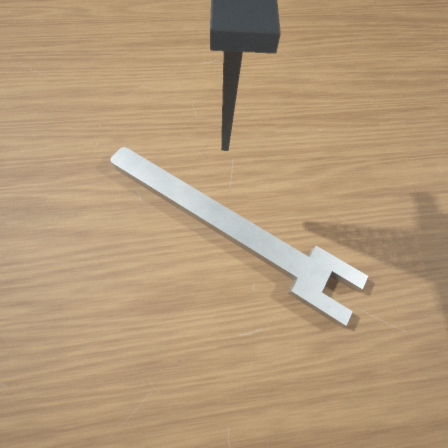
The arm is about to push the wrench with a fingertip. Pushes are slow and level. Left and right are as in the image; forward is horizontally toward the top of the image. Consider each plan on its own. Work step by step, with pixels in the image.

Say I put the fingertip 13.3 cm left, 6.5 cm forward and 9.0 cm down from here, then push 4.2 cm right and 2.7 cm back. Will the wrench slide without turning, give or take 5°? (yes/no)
Center of mass: (236, 229)
Path: (102, 147) to (137, 168)
Looking along the push, its line passes 0.1 cm left of the center of mass.
That leaves almost no lever to turn it.
Answer: yes

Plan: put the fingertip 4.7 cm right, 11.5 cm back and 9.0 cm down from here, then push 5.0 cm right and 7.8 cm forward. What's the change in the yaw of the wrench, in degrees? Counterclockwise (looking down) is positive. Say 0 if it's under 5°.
Center of mass: (236, 229)
Path: (272, 314) to (316, 234)
Looking along the push, its line passes 7.1 cm right of the center of mass.
Pushing on the right turns it counterclockwise.
Answer: 21
